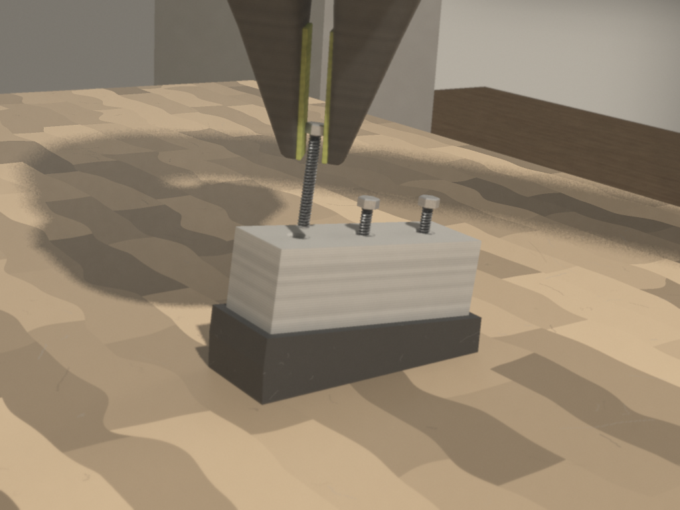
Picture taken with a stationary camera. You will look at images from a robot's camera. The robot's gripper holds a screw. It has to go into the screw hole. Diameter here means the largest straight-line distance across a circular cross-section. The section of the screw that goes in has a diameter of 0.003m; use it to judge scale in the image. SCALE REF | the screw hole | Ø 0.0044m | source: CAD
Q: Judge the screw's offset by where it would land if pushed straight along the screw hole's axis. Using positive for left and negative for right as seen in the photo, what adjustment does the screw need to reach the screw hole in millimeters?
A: +1 mm
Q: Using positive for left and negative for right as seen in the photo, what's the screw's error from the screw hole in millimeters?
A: -1 mm
